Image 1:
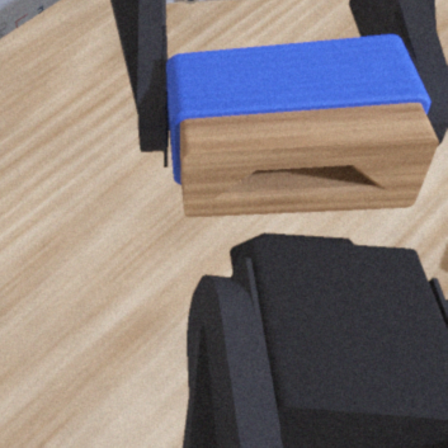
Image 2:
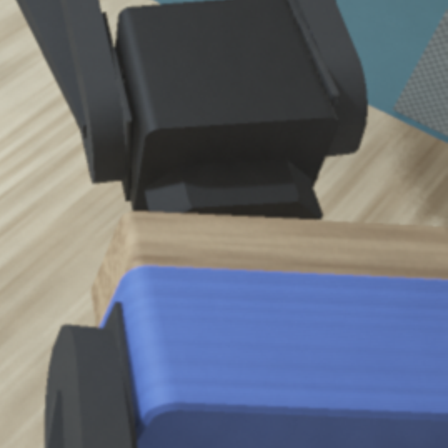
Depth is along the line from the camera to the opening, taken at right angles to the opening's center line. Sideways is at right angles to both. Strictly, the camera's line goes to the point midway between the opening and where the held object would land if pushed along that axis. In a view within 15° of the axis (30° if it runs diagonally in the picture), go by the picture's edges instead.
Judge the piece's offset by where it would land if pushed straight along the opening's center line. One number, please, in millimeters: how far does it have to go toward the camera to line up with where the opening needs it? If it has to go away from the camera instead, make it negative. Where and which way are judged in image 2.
+4 mm
